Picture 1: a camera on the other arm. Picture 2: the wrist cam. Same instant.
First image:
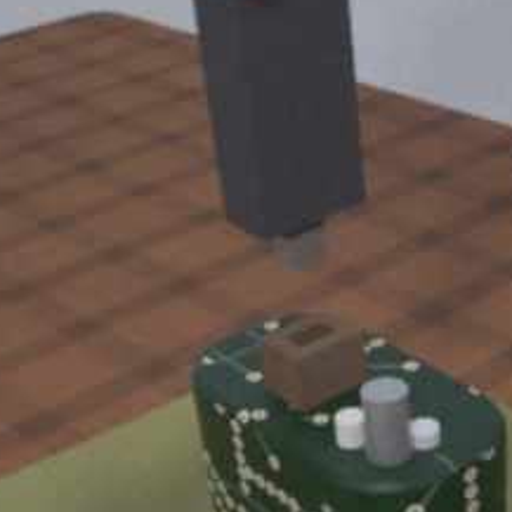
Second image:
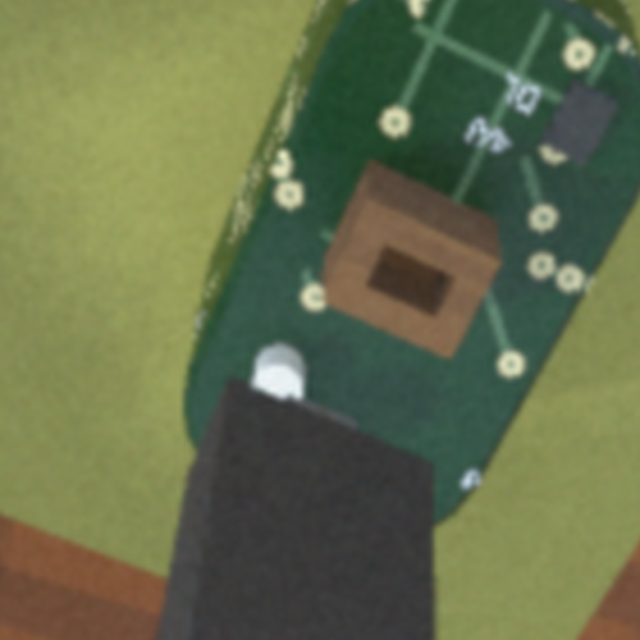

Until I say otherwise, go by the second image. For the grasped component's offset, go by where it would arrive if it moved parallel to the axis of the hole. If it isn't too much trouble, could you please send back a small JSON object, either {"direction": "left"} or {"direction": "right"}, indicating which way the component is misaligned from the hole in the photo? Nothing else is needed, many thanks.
{"direction": "left"}
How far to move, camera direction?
3.8 mm toward the camera.
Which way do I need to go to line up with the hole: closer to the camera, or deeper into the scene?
Closer to the camera.
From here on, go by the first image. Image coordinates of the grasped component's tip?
(302, 260)
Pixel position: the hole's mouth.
(311, 334)
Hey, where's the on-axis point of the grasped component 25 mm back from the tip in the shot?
(274, 24)
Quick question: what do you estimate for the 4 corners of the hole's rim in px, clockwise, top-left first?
(284, 337), (320, 321), (337, 330), (301, 347)
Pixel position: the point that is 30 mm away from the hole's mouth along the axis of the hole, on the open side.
(282, 81)
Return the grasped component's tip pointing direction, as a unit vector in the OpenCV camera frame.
[0.05, 0.84, 0.54]
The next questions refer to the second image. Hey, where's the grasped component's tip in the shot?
(313, 423)
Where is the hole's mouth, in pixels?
(410, 281)
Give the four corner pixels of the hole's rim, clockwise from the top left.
(384, 243), (456, 277), (435, 318), (364, 286)
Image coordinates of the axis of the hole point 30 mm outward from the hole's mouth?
(412, 516)
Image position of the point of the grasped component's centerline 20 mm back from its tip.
(298, 601)
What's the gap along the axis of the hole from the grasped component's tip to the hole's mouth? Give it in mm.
12.8 mm
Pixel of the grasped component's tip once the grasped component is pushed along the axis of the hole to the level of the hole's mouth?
(320, 332)
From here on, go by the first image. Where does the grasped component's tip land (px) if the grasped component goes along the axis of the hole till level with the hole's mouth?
(314, 364)
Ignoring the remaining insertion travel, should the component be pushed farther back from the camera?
Yes.
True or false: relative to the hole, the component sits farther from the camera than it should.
False
